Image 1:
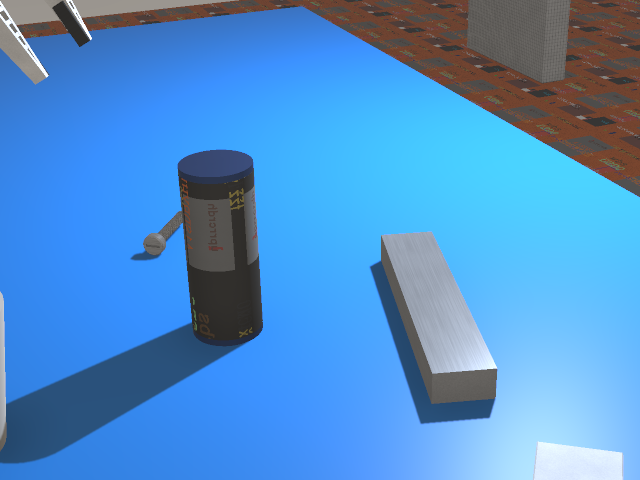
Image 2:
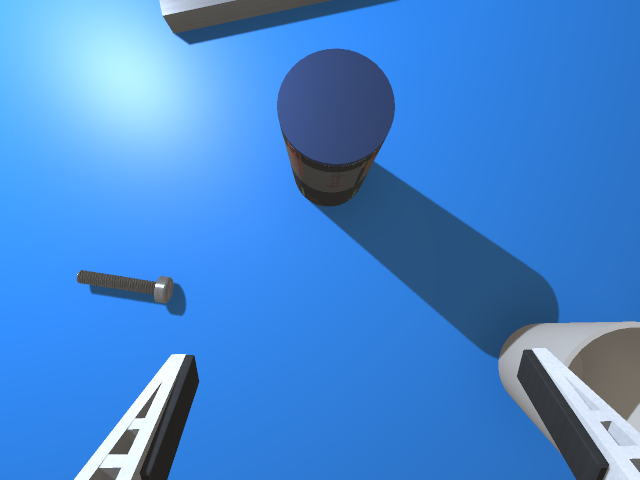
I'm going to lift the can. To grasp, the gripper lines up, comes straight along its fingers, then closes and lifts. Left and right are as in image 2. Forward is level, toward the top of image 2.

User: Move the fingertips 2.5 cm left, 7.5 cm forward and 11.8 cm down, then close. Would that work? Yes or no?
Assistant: No

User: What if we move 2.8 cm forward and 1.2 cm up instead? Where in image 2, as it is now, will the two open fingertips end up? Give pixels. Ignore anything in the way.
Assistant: [185, 257] and [538, 252]

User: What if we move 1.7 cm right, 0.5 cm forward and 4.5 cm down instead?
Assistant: [280, 323] and [508, 320]

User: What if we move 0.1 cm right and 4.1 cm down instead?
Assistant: [232, 340] and [468, 336]

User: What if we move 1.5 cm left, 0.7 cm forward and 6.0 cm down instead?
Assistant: [203, 314] and [412, 310]
